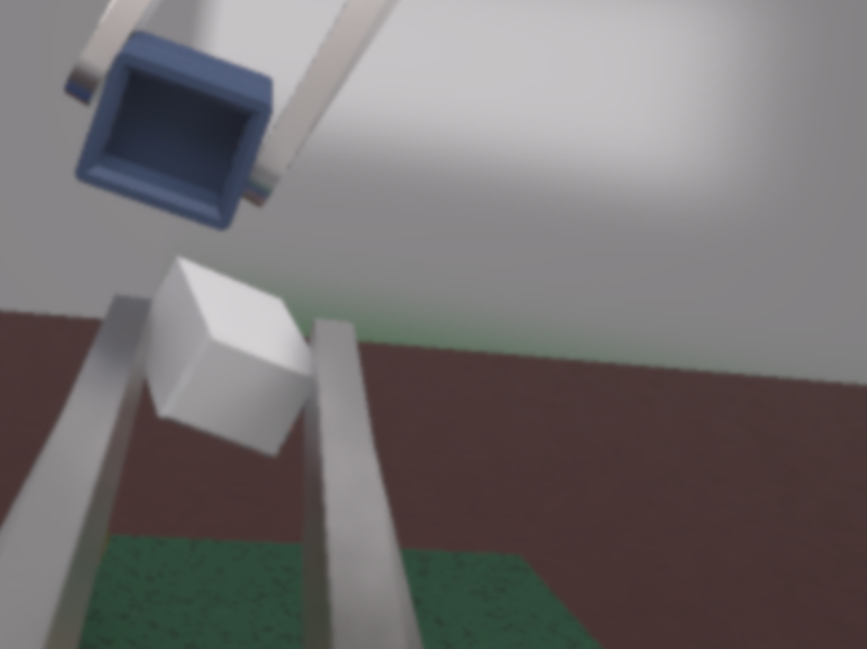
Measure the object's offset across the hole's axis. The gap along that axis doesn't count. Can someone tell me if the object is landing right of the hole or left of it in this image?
It's landing right of it.
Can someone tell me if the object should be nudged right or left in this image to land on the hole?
It should be nudged left.
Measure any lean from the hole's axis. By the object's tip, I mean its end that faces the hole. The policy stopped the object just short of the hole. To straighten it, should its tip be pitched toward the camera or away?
Its tip should be pitched away from the camera.
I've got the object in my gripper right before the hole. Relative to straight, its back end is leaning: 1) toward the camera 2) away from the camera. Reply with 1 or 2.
2
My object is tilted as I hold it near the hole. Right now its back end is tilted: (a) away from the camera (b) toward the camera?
a
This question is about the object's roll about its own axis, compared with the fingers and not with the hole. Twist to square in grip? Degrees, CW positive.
-23°
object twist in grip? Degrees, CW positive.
+23°
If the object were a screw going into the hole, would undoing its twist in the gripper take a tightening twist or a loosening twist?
It would take a loosening twist of 23 degrees.
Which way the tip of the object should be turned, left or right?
It should be turned to the right.
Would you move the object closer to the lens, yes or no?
Yes
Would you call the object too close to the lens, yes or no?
No
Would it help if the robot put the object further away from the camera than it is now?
No
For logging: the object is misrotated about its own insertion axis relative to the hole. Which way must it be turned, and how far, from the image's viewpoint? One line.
counterclockwise 9 degrees
